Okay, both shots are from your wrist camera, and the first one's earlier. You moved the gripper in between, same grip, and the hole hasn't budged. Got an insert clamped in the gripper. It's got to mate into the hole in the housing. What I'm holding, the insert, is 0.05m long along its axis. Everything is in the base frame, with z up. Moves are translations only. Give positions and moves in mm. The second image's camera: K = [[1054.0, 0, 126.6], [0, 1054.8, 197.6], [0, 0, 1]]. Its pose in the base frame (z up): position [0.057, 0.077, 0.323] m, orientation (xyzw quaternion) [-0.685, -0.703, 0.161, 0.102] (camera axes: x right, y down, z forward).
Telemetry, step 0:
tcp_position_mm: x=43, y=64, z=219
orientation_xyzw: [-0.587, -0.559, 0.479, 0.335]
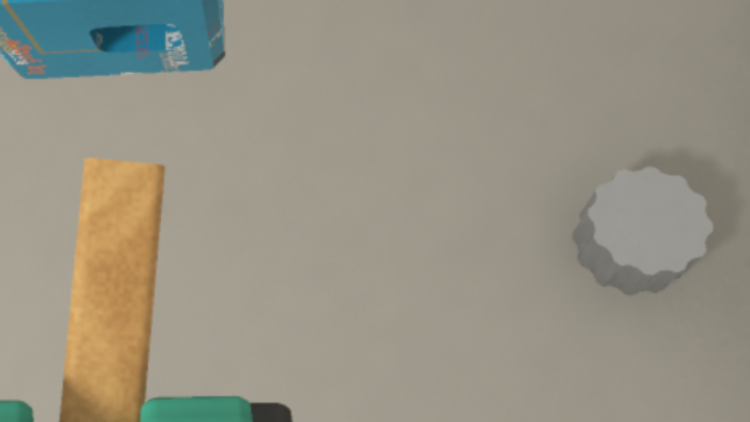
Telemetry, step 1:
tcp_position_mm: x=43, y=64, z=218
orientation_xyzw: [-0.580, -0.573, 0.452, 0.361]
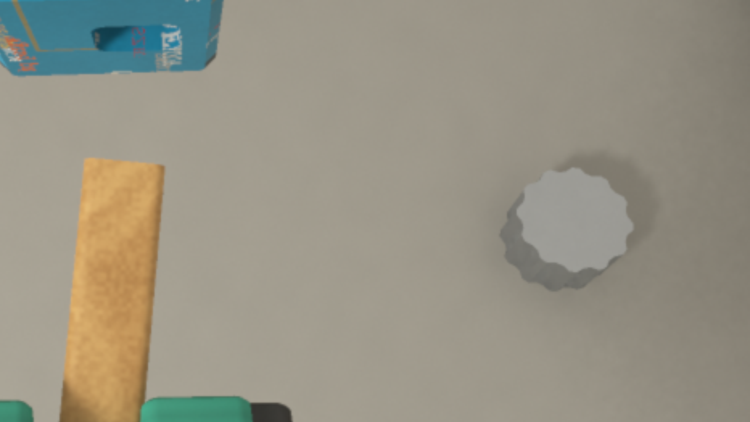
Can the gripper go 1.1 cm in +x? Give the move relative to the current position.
x=11, y=0, z=0
